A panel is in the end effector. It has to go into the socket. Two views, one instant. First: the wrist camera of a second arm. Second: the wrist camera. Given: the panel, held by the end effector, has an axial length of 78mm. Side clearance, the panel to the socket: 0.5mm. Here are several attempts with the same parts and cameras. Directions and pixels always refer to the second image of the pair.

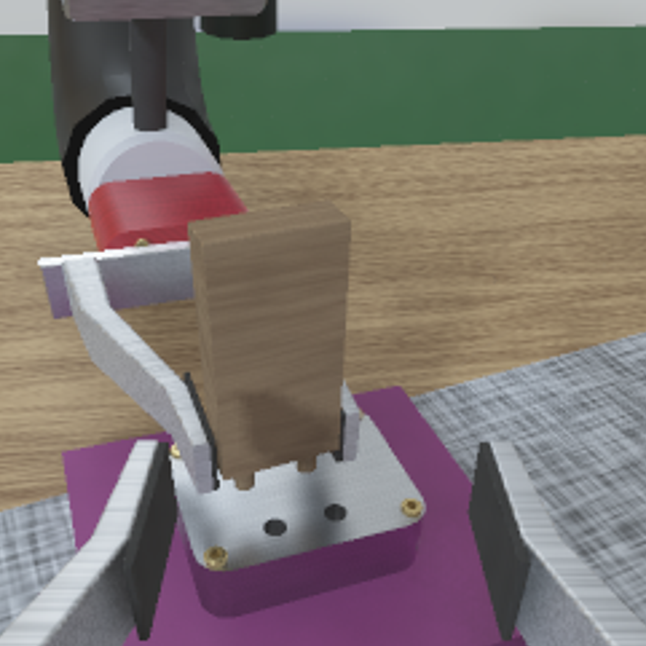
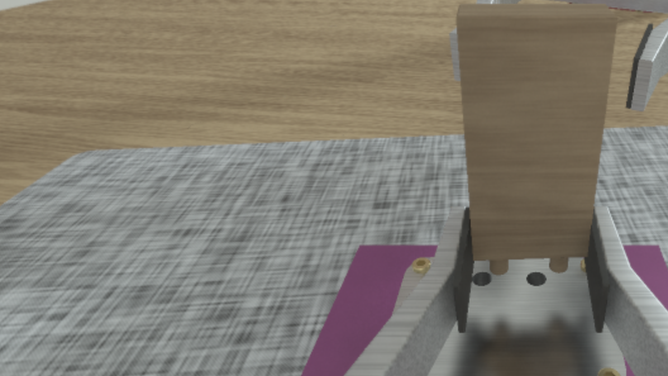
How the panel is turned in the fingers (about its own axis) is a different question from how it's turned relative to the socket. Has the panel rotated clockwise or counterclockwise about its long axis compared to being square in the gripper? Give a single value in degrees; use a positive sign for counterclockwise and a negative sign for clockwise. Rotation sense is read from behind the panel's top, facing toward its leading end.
3
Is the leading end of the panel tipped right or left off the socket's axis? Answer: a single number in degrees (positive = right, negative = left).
-1
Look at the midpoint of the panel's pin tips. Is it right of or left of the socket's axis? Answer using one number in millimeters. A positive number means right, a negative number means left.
6.6
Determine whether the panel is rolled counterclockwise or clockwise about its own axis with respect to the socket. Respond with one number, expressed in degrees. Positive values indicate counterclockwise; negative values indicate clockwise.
3
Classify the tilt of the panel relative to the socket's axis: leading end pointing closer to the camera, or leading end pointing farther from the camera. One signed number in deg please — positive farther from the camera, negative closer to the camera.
0
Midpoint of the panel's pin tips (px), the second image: (528, 269)
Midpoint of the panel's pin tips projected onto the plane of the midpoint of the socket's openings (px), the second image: (528, 296)

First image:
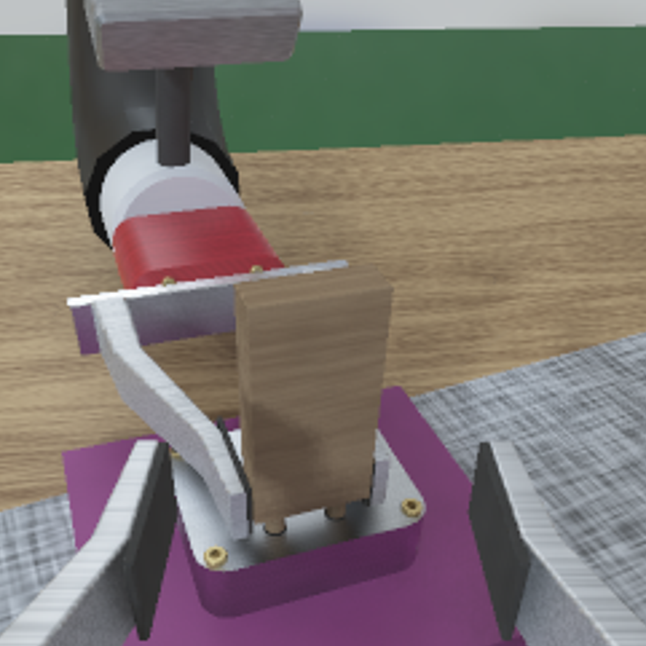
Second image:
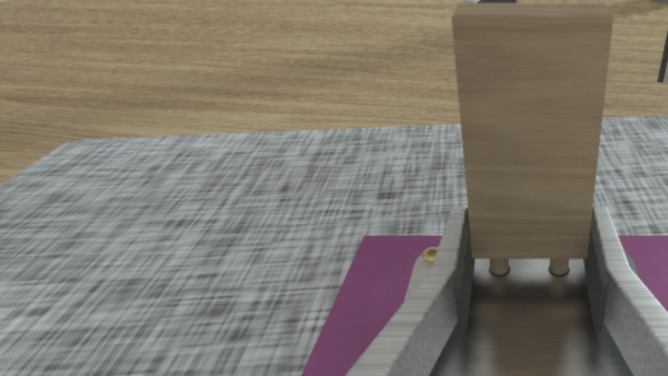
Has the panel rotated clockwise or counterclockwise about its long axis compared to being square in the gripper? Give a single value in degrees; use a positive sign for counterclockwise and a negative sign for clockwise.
0
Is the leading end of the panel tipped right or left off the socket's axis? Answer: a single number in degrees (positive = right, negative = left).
0
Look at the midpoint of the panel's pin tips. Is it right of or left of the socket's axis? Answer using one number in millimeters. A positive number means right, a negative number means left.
0.0
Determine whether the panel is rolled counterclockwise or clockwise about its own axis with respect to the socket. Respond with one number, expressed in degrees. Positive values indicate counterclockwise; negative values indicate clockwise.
0
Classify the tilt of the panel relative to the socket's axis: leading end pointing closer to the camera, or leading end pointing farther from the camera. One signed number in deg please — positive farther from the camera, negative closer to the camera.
0
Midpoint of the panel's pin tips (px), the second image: (529, 269)
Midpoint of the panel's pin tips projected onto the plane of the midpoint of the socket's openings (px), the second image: (529, 269)

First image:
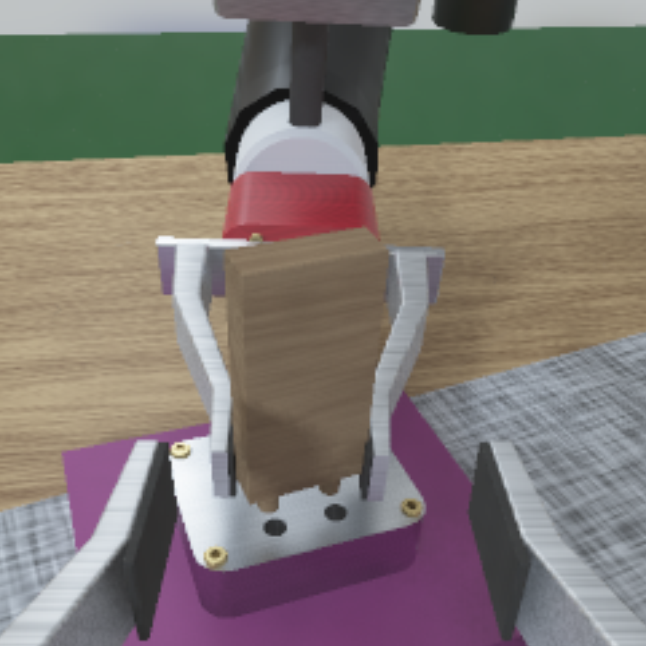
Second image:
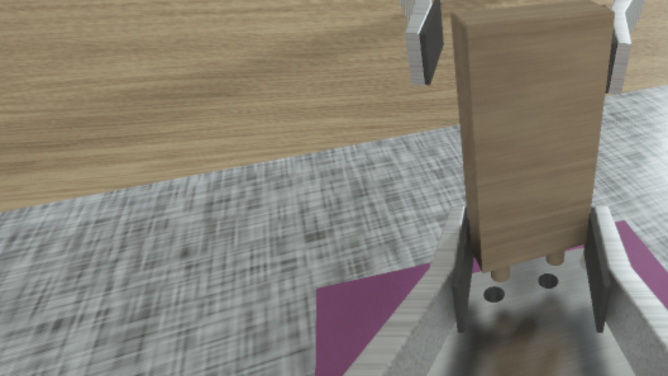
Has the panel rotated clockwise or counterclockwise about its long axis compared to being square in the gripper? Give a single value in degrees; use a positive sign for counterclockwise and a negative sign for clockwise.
23
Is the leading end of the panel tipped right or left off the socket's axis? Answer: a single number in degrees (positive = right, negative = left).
0
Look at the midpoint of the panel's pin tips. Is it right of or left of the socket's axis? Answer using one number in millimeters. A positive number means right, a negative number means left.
2.1
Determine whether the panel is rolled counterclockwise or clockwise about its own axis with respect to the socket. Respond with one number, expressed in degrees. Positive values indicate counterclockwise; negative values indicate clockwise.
4
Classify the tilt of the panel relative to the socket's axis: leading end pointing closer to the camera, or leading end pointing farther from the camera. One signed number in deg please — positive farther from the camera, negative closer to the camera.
-1
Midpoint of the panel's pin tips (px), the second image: (528, 268)
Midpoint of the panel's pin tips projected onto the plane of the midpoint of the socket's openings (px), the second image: (527, 287)

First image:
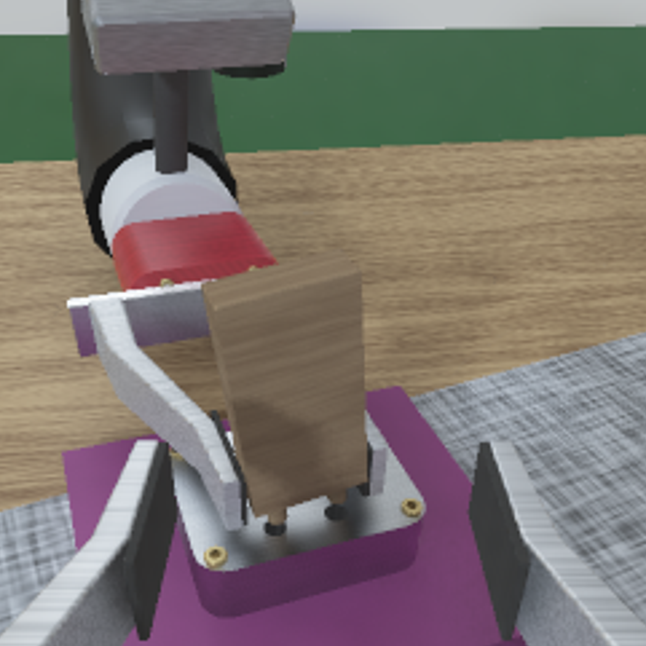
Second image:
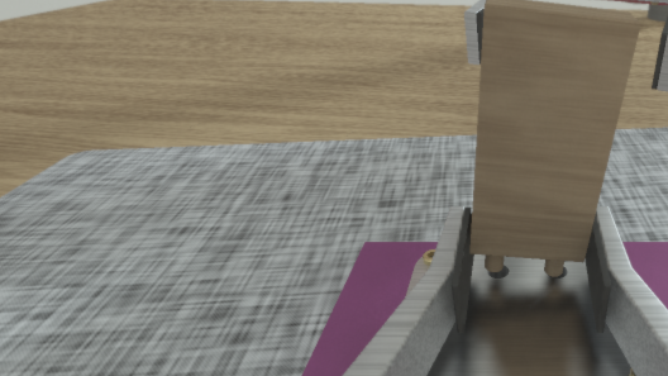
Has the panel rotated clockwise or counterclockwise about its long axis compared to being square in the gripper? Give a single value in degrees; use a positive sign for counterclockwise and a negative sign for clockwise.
1
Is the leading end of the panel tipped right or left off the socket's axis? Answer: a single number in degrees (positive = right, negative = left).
-6
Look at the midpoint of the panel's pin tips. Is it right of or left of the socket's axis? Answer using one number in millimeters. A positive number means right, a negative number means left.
-1.3
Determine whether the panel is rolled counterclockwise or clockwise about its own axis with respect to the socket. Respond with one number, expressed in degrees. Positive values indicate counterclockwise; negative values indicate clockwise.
1
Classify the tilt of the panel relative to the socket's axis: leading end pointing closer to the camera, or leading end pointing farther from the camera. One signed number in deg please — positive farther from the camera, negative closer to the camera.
0
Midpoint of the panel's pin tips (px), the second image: (523, 269)
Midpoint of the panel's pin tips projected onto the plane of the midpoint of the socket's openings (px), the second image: (523, 275)

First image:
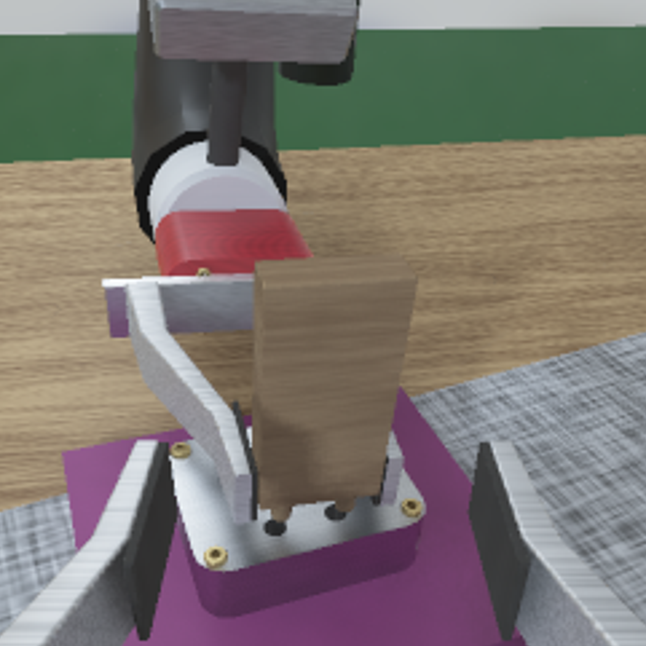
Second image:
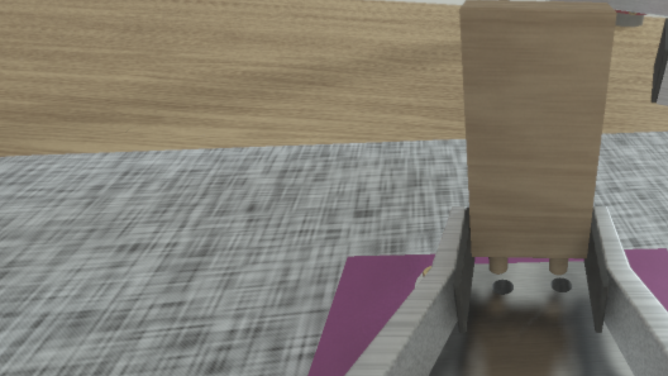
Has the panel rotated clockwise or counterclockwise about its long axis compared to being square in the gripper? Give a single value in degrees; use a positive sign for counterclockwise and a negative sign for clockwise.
0
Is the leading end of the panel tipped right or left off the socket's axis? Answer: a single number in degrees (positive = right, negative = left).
2
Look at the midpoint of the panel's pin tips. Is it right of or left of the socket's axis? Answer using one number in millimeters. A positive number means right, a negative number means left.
-1.7
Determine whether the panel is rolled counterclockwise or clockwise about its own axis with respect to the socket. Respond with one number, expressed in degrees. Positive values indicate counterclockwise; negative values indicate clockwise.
-6
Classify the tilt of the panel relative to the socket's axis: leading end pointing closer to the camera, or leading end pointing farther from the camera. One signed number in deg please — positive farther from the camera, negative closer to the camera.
-1
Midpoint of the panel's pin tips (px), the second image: (528, 270)
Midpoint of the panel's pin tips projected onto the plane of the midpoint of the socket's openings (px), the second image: (527, 282)
